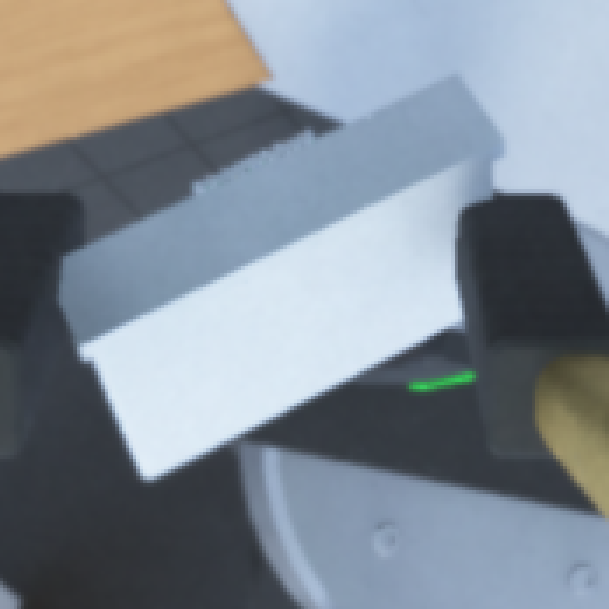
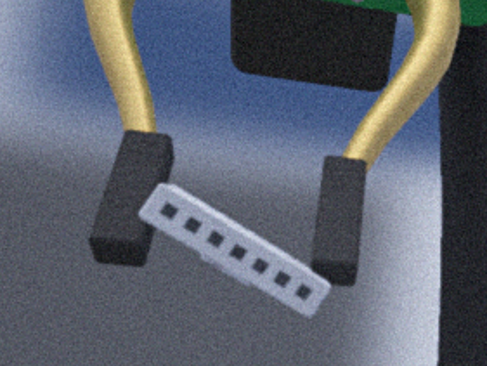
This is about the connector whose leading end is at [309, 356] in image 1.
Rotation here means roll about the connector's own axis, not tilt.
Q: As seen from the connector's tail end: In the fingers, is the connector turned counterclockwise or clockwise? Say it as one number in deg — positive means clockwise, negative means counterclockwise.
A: -27
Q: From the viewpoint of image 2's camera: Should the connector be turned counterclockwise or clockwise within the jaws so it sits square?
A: Counterclockwise
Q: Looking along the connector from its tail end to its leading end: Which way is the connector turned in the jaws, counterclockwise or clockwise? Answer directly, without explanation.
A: Counterclockwise
